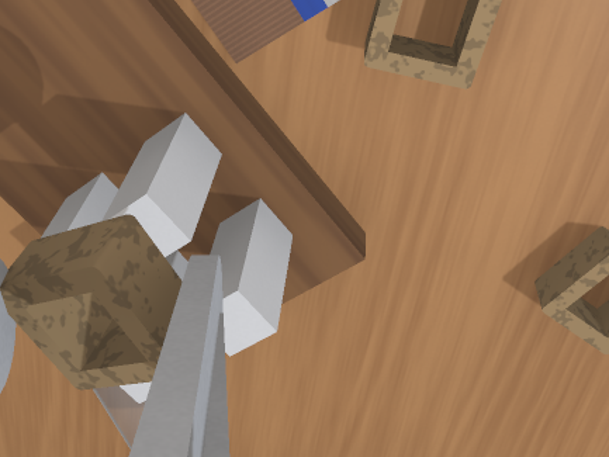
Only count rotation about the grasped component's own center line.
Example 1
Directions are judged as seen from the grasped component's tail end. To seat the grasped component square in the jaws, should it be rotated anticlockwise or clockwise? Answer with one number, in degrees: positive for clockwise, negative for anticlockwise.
30.2
